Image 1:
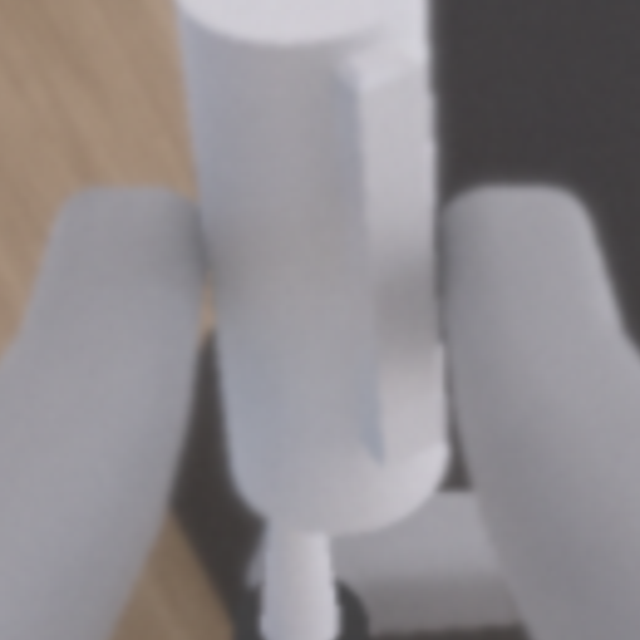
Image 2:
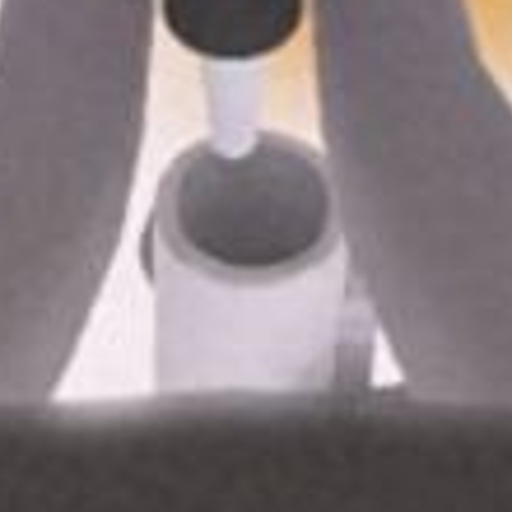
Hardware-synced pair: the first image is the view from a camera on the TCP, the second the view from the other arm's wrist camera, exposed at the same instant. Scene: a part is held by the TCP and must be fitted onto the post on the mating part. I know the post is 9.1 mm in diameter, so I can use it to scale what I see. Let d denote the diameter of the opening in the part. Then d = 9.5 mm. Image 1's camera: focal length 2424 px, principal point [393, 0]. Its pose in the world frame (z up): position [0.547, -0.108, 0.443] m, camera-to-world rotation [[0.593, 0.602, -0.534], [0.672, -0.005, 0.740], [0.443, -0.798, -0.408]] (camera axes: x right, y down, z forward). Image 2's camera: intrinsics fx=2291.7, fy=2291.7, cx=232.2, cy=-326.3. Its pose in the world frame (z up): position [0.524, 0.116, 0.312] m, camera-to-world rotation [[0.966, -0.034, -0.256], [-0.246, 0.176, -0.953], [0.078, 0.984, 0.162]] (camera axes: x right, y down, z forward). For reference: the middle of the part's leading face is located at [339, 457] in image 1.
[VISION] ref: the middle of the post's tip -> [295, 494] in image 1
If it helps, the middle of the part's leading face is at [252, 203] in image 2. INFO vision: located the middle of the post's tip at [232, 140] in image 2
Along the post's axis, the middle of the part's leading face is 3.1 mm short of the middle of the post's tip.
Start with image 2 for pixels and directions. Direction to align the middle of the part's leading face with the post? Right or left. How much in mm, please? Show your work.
Leading end at [252, 203], post at [232, 140]
Gap along the axis ≈ 3.1 mm
Pushed straight on, it lands at [252, 168]
Its miss has a component of 20.2 px right
Scale that way ≈ 16.69 px/mm
Offset = 20.2 / 16.69 = 1.2 mm
=> left, 1.2 mm
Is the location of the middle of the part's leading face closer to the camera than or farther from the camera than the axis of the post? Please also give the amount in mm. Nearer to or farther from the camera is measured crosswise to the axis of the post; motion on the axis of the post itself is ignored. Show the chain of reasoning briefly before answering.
Image 2: leading end at [252, 203], post at [232, 140]
Image 1: leading end at [339, 457], post at [295, 494]
Let g be the gap along the axis, d the offset away from image 2's camera, and s the offset to the right in image 2
s ≈ 1.2 mm
In image 2 it looks 3.7 mm out along the axis: 0.67 g - 0.74 d = 3.7
In image 1 it looks 2.5 mm across the axis (right is positive): -0.92 d + 0.4 s = 2.5
Solving: g = 3.1 mm, d = -2.2 mm
=> closer, 2.2 mm
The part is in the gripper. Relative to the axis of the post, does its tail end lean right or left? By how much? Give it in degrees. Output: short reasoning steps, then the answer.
Leading end at [252, 203]
10 mm back along its center line: [248, 303]
If it were straight, that would be at [251, 308]
The difference has a component of 3.5 px left
At about 15.88 px/mm, that's 3.5 / 15.88 = 0.2 mm
Its tail end leans asin(0.2 / 10) = 1° that way, so its leading end points right
=> left, 1°
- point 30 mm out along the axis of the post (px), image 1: [281, 70]
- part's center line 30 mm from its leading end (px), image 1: [302, 21]
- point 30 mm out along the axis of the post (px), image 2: [232, 441]
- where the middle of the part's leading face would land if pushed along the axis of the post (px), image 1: [340, 495]
